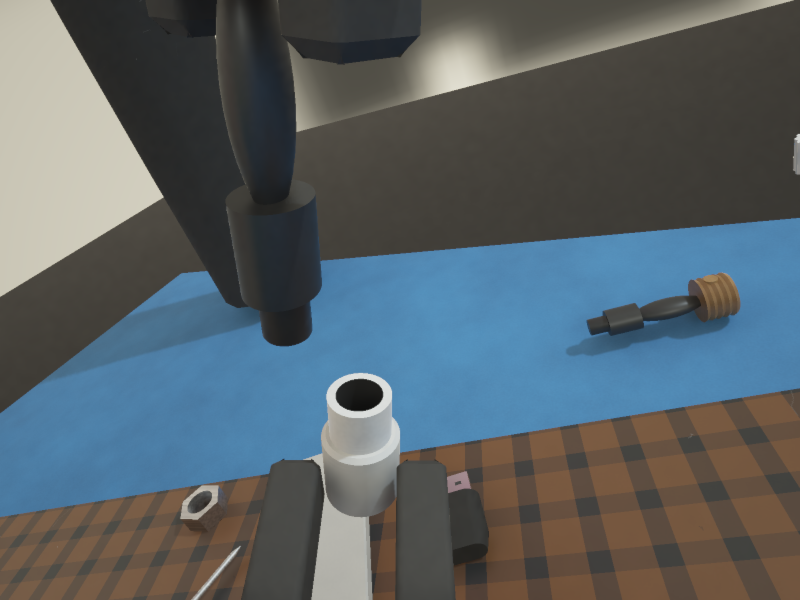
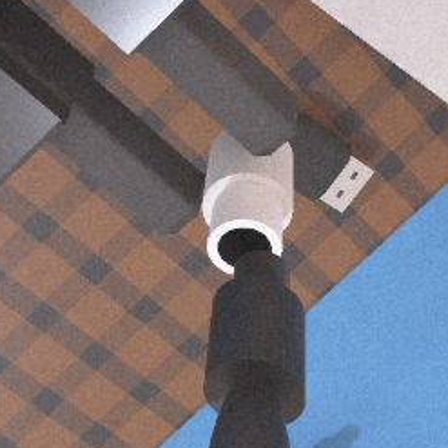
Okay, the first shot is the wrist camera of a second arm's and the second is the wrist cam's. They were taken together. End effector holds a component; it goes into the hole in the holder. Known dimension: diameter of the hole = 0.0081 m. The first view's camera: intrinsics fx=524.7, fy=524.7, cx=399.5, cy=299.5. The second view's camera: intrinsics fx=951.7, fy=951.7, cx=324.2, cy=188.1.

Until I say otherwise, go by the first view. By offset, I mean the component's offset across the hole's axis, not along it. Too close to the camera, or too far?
Too close.
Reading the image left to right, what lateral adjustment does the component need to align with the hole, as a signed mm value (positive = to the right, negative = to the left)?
+10 mm
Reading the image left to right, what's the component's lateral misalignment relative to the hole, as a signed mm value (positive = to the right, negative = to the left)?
-10 mm
